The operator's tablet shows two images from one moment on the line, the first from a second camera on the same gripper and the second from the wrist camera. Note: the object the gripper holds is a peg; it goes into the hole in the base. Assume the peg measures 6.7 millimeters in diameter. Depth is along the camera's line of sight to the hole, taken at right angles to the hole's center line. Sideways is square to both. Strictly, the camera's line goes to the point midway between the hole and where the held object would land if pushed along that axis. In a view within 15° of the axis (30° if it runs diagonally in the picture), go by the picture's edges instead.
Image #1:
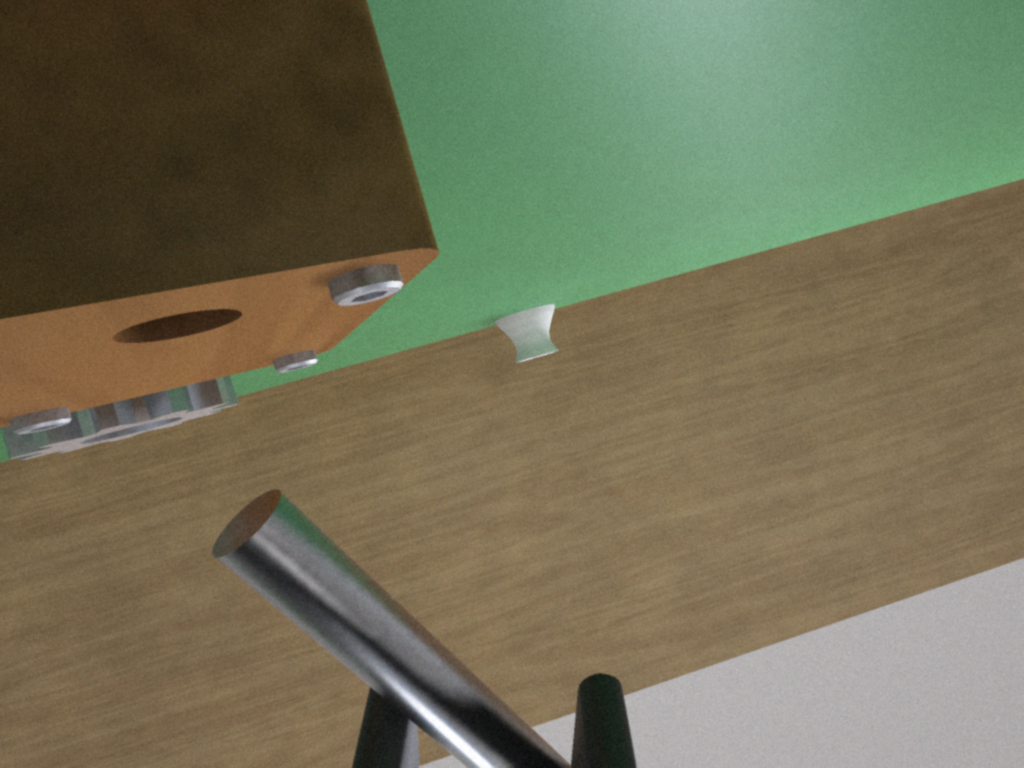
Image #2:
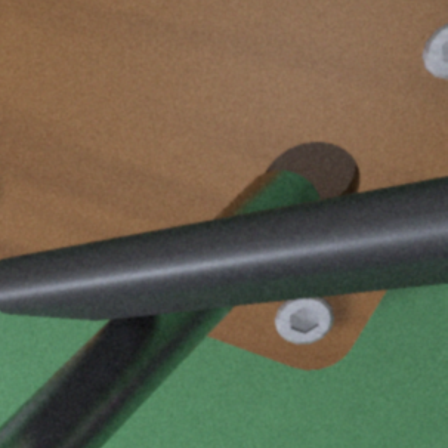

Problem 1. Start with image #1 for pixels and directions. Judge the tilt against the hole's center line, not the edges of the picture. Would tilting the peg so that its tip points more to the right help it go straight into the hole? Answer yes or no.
yes
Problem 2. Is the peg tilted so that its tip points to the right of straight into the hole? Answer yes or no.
no
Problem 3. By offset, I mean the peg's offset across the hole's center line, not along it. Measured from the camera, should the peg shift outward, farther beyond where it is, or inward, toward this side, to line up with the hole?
Inward
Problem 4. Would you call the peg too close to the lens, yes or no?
No
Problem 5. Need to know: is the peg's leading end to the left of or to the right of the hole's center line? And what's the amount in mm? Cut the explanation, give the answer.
Right, 0.6 mm
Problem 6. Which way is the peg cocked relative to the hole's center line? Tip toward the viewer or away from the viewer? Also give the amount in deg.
Toward, 15°
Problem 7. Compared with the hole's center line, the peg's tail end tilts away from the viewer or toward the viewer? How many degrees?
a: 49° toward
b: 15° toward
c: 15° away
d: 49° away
c
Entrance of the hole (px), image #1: (180,326)
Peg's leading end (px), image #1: (246,522)
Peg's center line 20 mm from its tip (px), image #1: (405,662)
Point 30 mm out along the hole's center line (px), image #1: (293,709)
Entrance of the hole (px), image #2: (309,185)
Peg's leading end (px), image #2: (281,203)
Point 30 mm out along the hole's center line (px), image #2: (305,224)
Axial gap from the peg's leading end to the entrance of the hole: 15.6 mm
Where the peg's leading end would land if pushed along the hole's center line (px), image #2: (286,185)
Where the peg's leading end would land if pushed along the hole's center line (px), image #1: (190,329)
